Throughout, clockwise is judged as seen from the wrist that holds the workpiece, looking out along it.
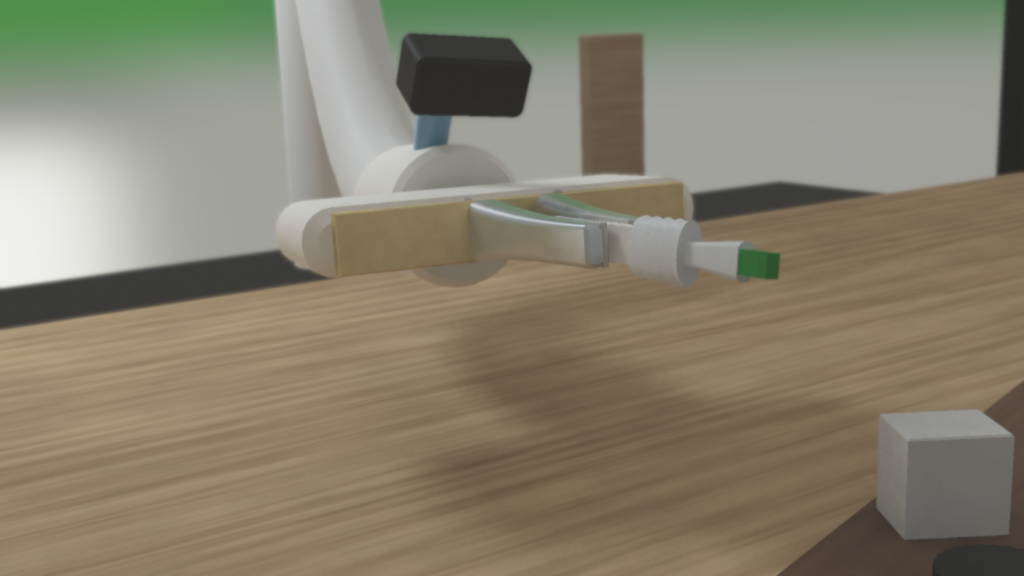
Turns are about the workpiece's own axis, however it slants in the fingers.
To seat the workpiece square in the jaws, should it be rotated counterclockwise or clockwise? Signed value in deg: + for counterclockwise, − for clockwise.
-8
